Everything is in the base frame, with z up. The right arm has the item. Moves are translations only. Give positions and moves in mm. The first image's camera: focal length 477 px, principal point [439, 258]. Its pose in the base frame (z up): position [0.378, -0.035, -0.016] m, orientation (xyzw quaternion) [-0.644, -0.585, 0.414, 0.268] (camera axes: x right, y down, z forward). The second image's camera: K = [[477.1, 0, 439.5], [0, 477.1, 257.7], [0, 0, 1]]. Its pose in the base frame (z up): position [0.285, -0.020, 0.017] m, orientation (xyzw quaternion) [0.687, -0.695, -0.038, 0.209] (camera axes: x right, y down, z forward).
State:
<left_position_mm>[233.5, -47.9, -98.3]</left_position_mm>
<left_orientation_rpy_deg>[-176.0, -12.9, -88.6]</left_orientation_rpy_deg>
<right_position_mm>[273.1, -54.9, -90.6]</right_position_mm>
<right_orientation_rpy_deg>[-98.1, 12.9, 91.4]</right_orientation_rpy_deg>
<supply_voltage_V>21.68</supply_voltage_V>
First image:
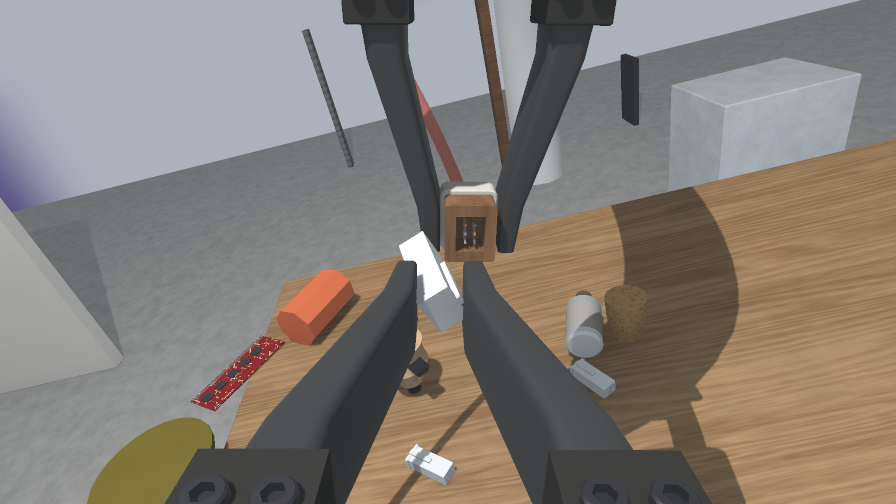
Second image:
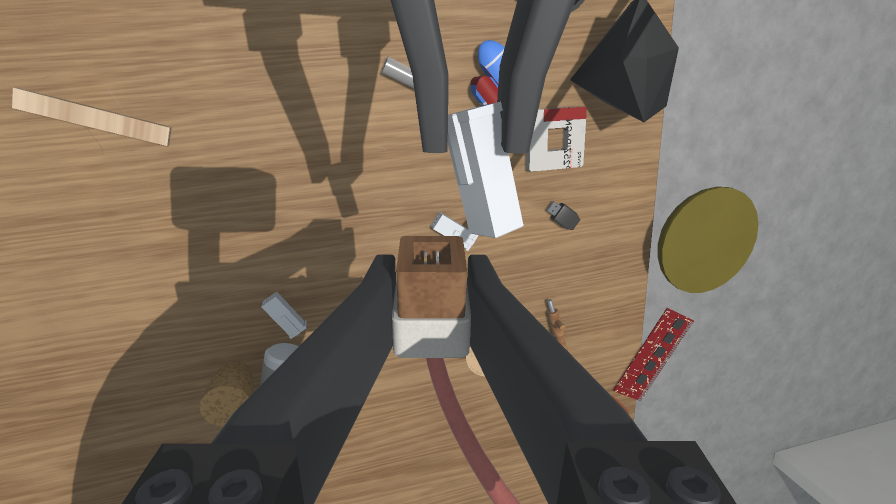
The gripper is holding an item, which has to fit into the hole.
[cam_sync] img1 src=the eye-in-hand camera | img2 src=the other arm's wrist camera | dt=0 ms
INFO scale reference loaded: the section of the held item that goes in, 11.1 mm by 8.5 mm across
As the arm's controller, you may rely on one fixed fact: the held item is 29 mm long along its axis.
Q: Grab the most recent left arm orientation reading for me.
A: [-176.0, -12.9, -88.6]
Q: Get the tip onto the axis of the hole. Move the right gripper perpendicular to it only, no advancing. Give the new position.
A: [272.2, -38.8, -90.9]
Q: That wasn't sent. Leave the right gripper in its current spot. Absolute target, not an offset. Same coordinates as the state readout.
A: [273.1, -54.9, -90.6]
